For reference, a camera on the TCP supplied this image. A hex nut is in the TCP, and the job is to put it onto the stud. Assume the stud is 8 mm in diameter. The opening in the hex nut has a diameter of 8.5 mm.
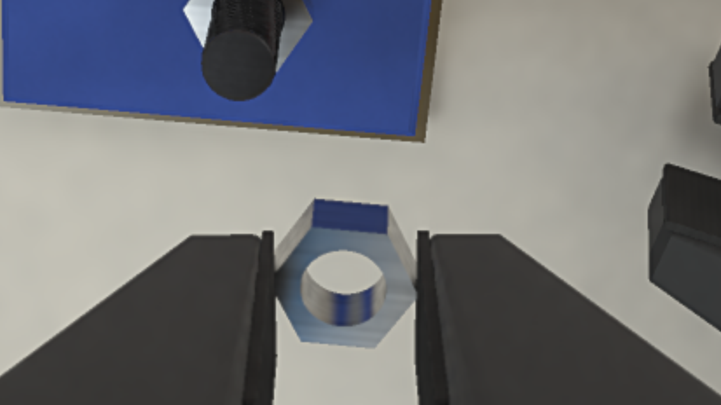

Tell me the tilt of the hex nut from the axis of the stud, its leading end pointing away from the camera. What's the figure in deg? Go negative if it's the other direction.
-2

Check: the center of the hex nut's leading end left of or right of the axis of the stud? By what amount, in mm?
right, 12.6 mm

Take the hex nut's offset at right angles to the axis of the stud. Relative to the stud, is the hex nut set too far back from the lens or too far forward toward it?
Too far back from the lens, 15.6 mm.

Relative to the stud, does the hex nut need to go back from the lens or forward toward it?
Forward toward the lens, 15.6 mm.

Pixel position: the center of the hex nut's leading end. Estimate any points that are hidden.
(345,257)

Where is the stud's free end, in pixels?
(238,66)

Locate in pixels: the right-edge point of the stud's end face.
(275,69)

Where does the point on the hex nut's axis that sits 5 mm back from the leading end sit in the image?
(344,280)

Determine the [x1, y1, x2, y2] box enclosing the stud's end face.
[201, 30, 275, 101]

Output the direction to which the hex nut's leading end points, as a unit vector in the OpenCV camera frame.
[0.04, -0.49, 0.87]

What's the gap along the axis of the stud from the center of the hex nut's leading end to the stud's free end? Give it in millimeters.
10.8 mm

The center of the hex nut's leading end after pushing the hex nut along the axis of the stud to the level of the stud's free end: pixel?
(345,214)
